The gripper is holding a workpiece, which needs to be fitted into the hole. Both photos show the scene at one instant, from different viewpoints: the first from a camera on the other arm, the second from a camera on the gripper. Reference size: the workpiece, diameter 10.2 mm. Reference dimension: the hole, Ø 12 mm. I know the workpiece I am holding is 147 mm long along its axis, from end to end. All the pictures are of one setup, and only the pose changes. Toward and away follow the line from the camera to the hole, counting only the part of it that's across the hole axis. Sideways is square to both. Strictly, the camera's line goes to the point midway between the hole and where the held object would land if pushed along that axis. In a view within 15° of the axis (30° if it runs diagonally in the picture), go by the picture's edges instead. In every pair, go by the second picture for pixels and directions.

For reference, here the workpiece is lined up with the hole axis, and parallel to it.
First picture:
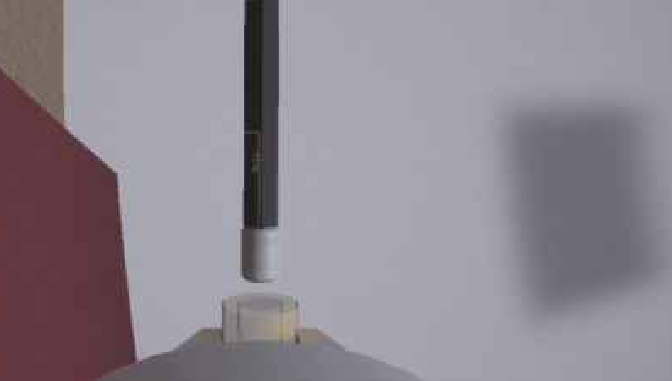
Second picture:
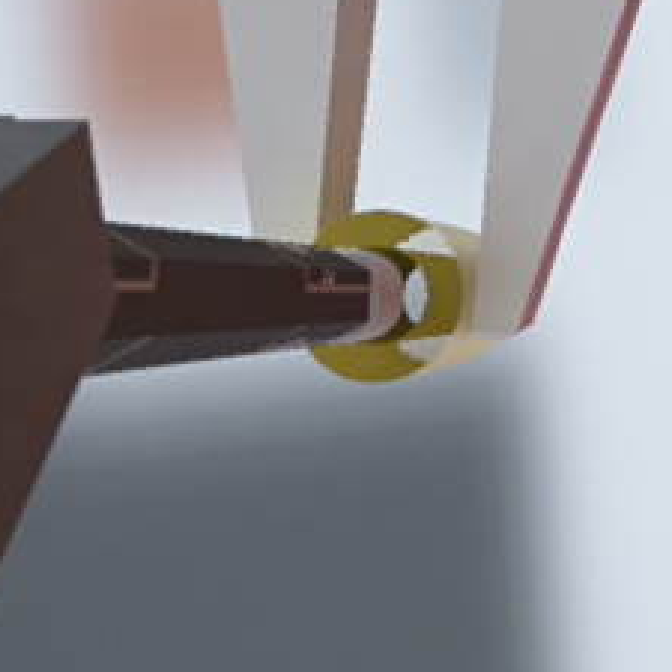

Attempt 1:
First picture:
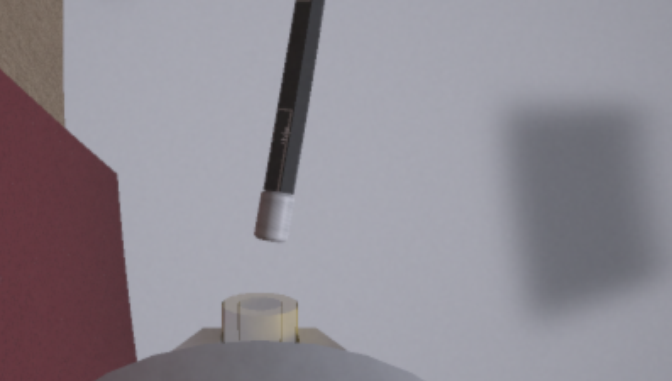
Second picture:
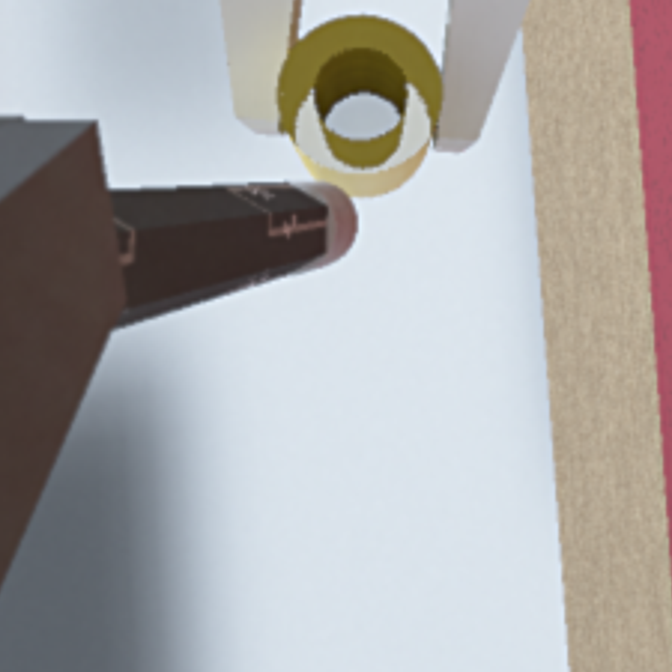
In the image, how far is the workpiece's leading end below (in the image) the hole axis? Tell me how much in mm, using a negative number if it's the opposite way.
18
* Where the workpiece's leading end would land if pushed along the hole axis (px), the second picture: x=320, y=229

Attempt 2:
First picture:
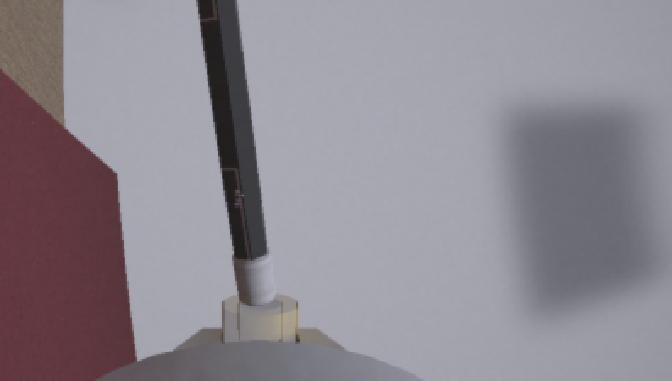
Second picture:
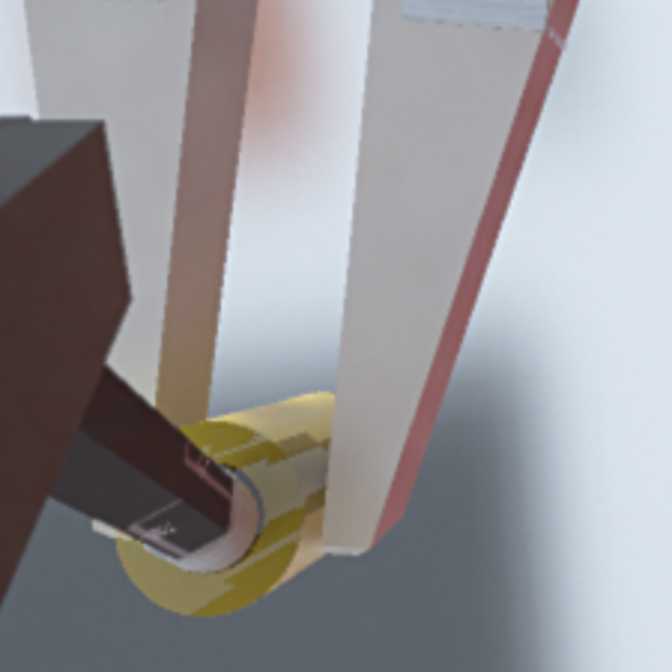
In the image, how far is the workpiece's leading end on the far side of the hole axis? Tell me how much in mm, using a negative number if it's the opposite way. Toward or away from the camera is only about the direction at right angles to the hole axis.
0
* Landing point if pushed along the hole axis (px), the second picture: x=215, y=522

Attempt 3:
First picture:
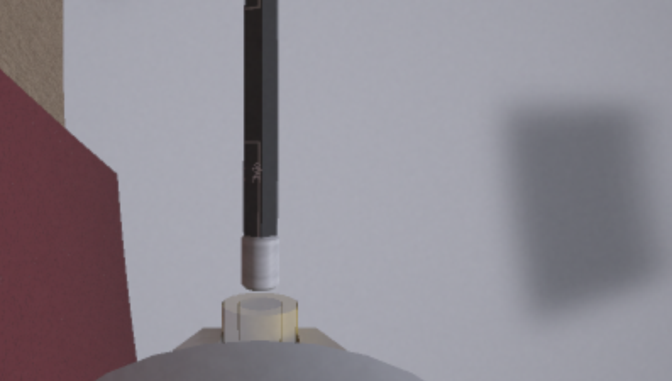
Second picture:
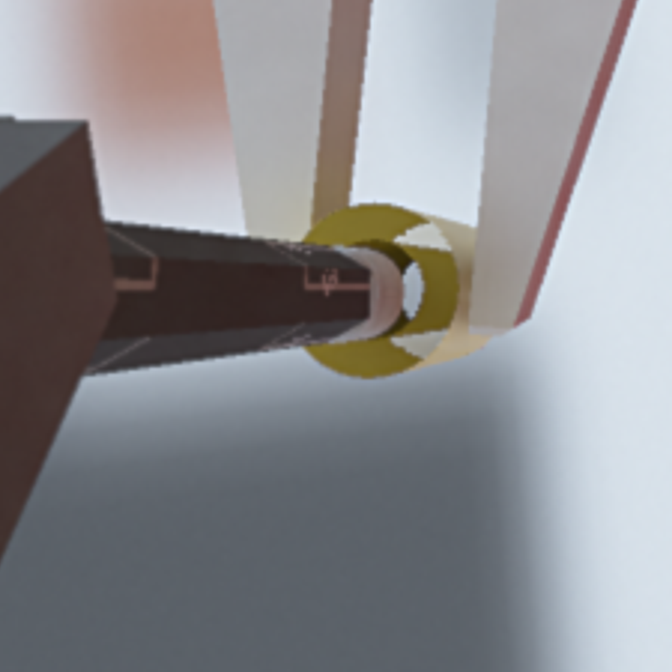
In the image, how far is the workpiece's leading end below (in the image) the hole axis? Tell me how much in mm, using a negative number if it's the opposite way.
0
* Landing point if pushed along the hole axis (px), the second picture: x=371, y=294
